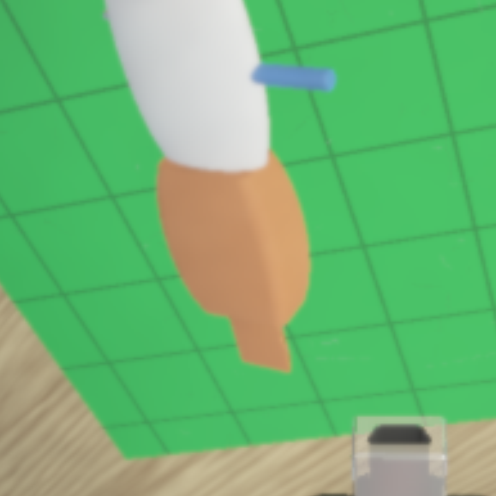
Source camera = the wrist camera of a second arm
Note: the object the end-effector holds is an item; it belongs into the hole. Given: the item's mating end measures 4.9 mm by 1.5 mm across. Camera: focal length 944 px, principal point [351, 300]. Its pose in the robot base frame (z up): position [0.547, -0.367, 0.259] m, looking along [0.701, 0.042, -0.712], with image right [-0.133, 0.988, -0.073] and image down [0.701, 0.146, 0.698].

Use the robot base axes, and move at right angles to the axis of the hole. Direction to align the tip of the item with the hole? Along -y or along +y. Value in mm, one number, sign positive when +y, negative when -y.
11.2
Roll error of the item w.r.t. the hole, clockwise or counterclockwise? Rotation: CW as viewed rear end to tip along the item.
Clockwise
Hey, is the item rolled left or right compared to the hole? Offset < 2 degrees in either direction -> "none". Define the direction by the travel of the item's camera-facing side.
Left
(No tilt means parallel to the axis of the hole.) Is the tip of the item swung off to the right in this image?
Yes.
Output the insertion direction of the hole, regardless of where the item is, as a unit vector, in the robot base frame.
[0.98, 0.17, 0.07]
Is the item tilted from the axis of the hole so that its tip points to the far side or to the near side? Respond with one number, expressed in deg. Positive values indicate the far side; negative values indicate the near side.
-1
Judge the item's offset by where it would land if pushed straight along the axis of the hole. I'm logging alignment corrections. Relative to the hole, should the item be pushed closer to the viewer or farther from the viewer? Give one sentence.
It should be pushed closer to the viewer.
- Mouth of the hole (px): [399, 434]
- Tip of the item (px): [269, 361]
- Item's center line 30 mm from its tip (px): [182, 40]
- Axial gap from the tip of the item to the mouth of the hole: 7.4 mm
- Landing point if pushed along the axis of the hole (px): [277, 419]
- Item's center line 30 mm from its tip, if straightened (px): [229, 38]
